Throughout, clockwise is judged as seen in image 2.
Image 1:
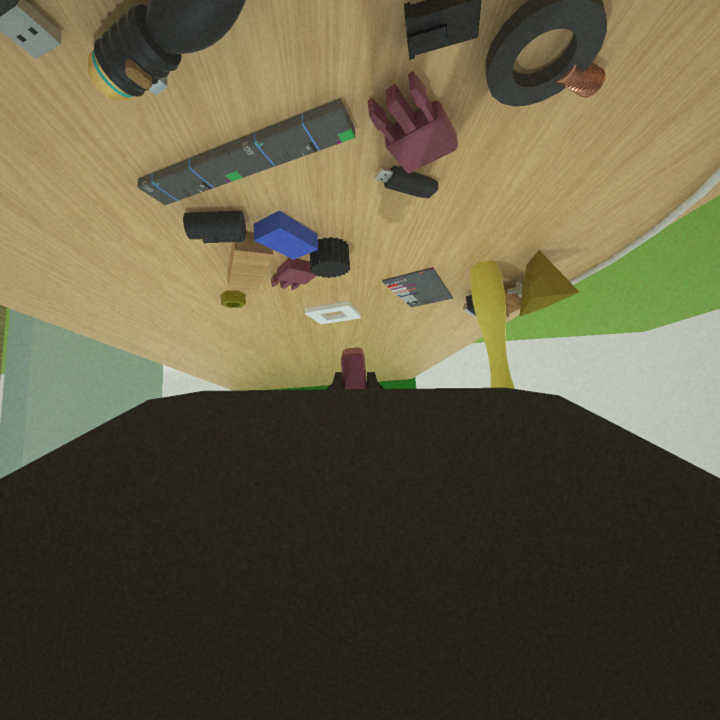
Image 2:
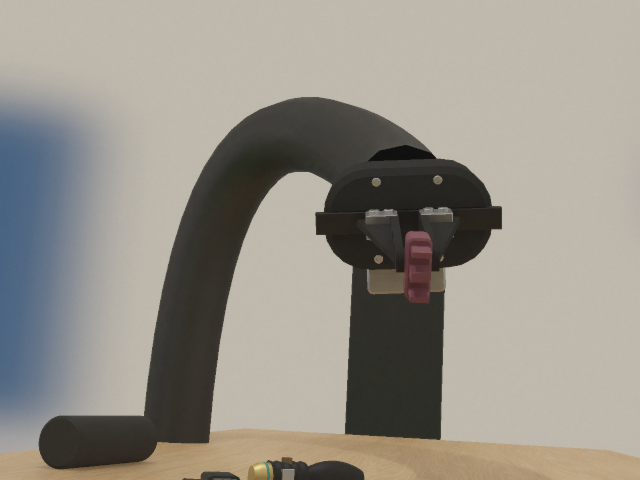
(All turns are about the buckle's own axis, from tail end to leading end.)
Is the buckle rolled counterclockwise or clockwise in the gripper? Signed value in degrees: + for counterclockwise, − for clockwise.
-4.4
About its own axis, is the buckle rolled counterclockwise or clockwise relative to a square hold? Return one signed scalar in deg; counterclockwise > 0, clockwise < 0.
-4.4
